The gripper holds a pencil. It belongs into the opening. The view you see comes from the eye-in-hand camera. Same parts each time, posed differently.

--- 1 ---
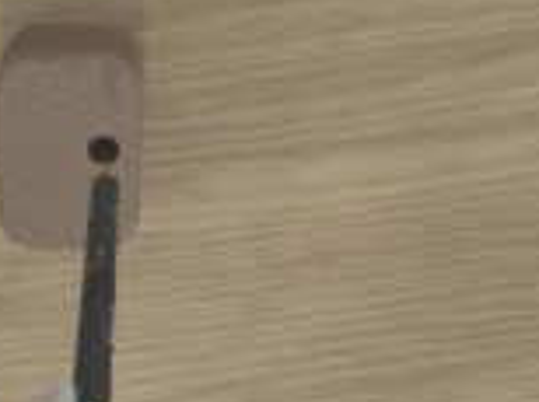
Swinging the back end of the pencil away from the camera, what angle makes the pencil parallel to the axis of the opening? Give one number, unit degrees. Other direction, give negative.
1
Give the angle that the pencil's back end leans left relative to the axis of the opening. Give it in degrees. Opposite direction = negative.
0
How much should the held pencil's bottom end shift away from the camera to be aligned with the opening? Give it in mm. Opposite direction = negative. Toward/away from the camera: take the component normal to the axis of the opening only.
1.0
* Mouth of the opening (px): (103, 150)
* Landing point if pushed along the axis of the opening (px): (108, 147)

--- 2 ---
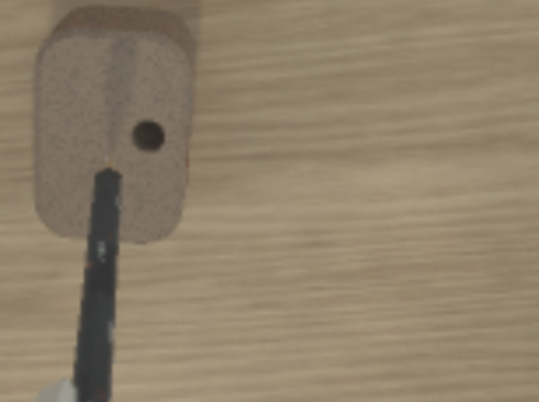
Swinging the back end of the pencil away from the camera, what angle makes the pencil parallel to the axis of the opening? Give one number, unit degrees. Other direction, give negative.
-2
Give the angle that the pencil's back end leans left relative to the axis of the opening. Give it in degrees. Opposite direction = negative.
-5
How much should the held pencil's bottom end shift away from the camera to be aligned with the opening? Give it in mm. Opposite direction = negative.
-8.4
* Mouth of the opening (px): (147, 136)
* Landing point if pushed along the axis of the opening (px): (110, 156)

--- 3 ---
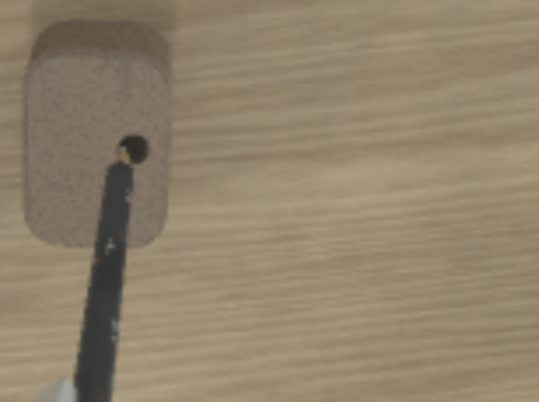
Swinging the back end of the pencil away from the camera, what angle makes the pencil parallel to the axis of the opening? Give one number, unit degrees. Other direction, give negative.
-1
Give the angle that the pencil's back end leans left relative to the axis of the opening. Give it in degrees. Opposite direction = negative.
2
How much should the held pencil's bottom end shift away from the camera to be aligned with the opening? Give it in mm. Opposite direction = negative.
4.2
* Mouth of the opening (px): (133, 149)
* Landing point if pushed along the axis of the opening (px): (124, 135)

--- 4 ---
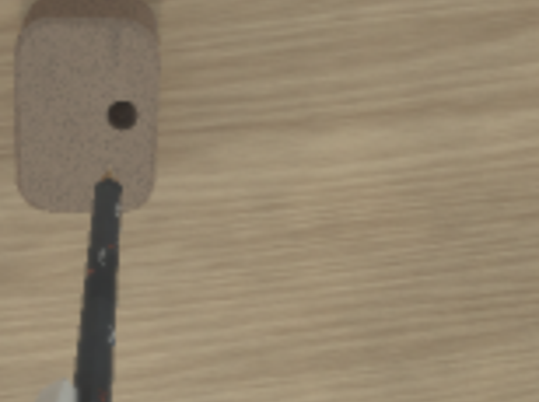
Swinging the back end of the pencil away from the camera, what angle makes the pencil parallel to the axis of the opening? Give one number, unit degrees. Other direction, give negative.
1
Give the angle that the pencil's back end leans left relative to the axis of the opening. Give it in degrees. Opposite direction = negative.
1
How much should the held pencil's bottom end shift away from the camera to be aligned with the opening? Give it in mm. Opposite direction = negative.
-7.5
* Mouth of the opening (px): (122, 115)
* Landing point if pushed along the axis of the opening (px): (111, 139)
